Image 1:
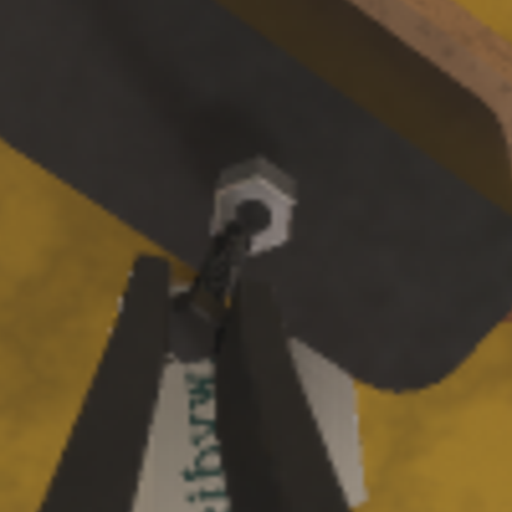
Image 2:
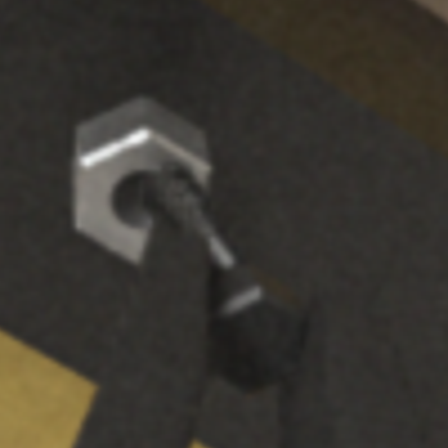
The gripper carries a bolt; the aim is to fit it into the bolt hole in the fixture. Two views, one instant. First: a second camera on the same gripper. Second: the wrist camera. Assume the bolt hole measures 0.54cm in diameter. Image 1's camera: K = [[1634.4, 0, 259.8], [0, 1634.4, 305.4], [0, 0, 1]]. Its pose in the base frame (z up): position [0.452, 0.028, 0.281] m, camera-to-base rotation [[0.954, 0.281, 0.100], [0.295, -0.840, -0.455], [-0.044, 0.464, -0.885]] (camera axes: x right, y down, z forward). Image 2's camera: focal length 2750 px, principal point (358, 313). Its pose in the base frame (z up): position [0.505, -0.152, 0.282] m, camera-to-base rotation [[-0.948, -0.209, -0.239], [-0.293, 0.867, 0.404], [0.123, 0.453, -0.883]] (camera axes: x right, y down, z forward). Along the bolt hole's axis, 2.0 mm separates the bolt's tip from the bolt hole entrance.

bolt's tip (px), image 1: (236, 235)
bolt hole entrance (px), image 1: (252, 217)
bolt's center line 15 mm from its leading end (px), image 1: (212, 284)
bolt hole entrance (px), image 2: (143, 199)
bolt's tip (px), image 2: (169, 188)
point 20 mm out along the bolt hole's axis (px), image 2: (157, 310)
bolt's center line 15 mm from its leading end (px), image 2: (211, 266)
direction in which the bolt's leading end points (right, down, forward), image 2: [-0.27, -0.43, 0.86]
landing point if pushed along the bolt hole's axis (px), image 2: (167, 178)
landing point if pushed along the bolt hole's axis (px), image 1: (237, 228)
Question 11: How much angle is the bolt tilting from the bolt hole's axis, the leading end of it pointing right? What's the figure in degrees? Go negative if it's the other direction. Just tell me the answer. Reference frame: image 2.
-8.7
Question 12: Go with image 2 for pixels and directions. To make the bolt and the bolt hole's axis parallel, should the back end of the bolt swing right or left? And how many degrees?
8.7° left
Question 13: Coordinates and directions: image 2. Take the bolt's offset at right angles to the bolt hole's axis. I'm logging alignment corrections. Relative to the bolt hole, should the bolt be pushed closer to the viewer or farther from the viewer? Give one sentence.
It should be pushed farther from the viewer.
